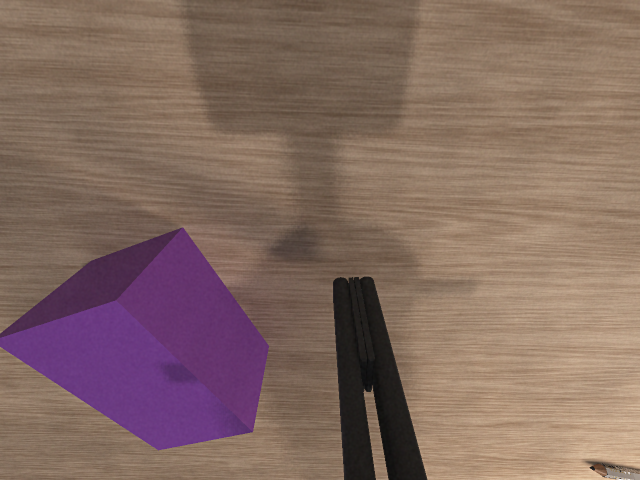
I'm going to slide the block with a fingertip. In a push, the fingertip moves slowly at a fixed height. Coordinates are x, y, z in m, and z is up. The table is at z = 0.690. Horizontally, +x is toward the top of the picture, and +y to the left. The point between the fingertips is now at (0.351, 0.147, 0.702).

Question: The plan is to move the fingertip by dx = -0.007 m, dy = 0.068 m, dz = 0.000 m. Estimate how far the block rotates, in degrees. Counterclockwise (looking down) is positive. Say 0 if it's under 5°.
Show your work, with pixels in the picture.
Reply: The push goes from (353, 291) to (177, 305).
In the picture, it goes mostly left.
The center of mass is at (170, 344). Projected to the push's height, it's at (178, 329).
The push's line passes above the center of mass.
Pushing left, above the center of mass, turns it counterclockwise.
Answer: 21
